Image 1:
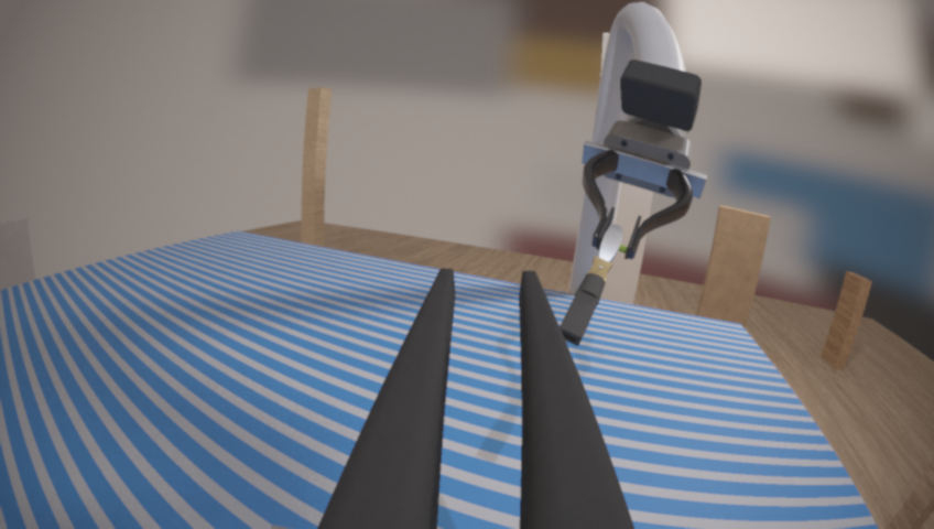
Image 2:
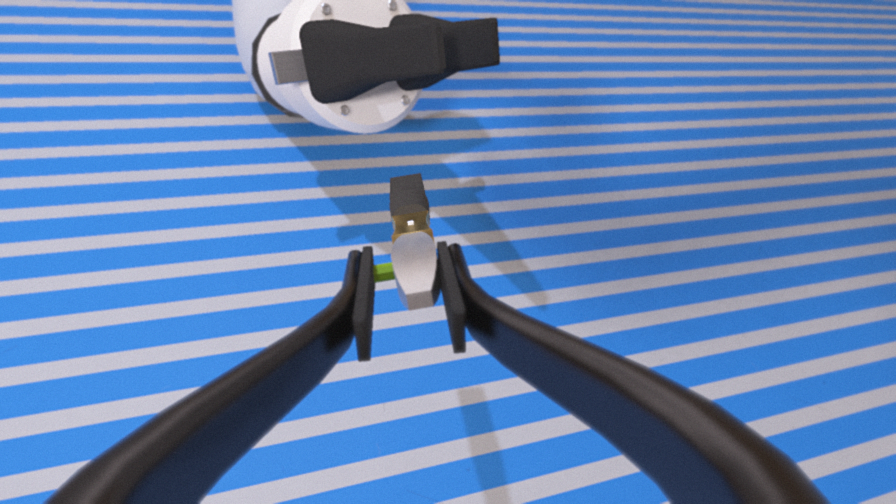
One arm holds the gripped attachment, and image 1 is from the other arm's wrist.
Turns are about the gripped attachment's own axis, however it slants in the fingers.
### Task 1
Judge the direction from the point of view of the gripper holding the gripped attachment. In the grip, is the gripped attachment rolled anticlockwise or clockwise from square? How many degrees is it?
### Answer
6° anticlockwise

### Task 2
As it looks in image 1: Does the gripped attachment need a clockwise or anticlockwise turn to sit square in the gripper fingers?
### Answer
anticlockwise
